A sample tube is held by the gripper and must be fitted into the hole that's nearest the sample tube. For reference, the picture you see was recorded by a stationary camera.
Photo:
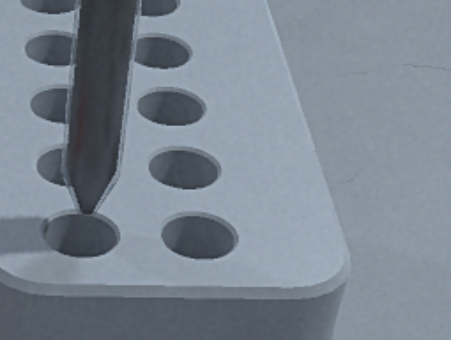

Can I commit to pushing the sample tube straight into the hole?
Yes. It's lined up and straight, so slide it straight in.
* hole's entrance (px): [80, 233]
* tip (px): [86, 215]
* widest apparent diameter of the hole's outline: 74 px
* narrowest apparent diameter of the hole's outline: 44 px
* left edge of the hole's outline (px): [43, 229]
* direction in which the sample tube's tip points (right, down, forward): [-0.05, 0.70, 0.71]
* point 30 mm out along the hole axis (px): [101, 39]
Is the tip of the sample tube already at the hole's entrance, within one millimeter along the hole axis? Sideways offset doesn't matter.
no
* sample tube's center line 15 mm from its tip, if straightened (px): [96, 122]
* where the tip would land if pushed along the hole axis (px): [84, 232]
